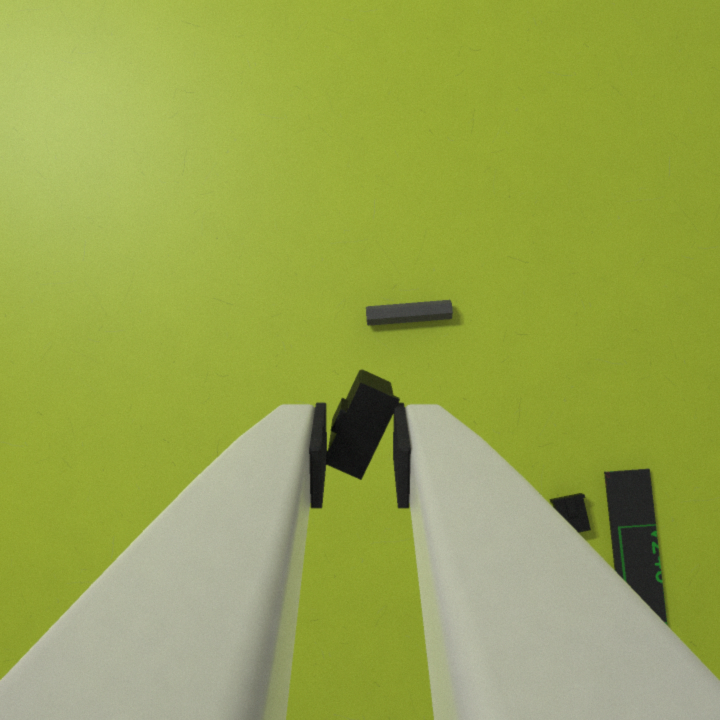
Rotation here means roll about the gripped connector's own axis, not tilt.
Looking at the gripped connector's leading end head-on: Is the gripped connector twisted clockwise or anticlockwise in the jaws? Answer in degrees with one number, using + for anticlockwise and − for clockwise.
25
